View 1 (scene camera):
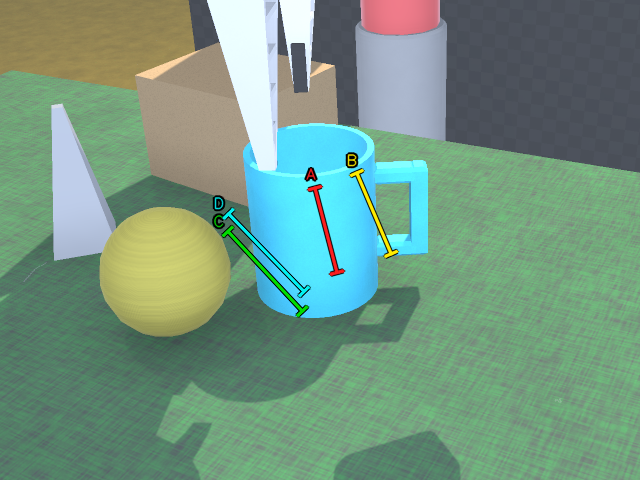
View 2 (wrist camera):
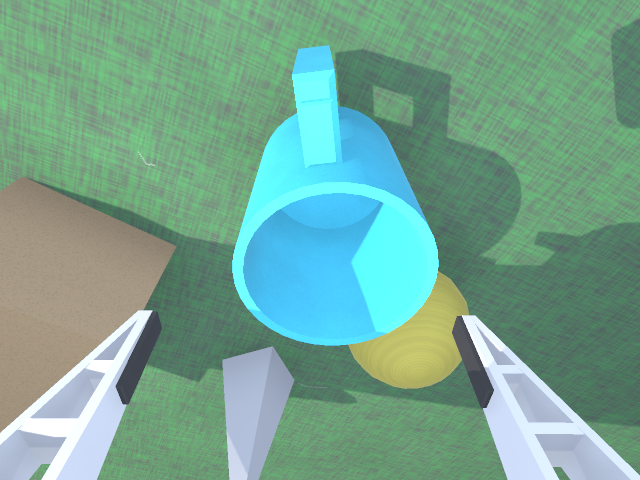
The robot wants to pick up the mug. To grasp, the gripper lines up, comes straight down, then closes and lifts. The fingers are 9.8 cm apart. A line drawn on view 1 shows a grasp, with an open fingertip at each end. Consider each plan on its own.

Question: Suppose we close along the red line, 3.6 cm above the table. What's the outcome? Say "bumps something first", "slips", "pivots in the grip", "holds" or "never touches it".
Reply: holds

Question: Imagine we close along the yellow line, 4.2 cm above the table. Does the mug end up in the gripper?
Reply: Yes.
